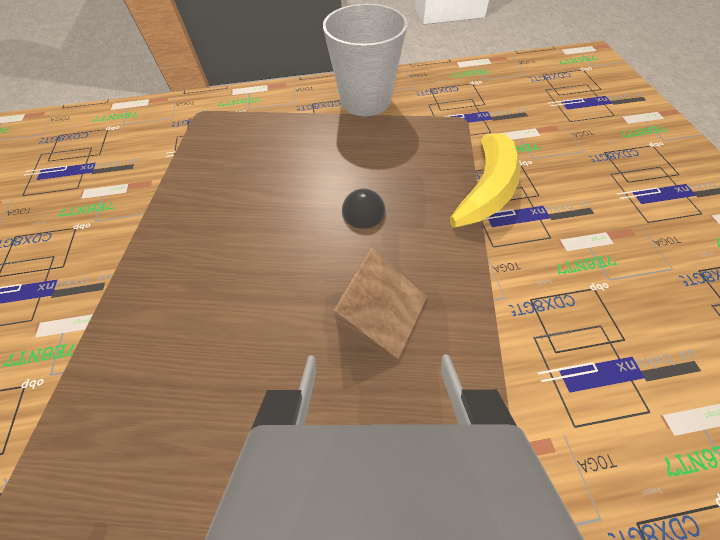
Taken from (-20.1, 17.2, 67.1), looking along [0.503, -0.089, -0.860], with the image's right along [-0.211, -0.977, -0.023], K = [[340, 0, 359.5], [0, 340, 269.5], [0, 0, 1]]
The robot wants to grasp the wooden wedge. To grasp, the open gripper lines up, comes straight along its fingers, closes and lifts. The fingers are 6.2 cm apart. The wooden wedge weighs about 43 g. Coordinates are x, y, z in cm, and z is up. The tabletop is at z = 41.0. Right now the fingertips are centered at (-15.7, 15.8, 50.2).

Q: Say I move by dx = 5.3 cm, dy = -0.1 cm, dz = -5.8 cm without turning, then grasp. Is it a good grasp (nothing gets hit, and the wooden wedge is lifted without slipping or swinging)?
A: No

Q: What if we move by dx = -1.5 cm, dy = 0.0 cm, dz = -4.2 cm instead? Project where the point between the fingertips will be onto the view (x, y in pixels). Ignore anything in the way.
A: (382, 408)
